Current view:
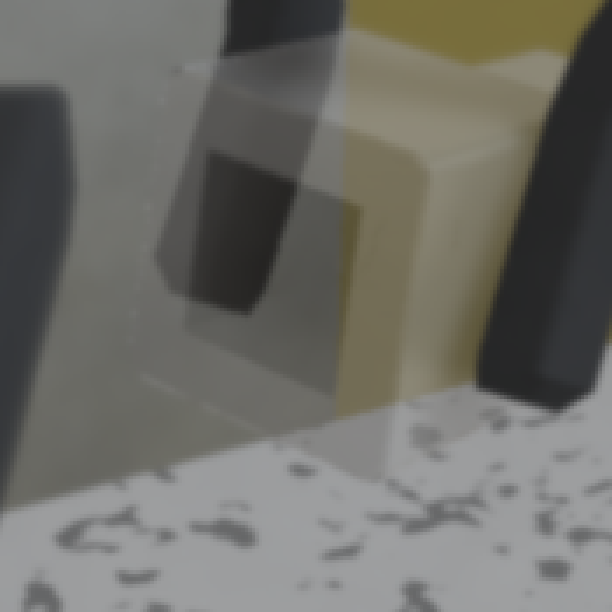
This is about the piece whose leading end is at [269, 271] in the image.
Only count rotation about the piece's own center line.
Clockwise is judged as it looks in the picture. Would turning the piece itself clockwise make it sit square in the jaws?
No
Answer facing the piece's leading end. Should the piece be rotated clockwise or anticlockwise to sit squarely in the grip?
Anticlockwise
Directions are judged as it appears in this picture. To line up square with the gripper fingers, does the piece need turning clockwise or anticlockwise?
Anticlockwise
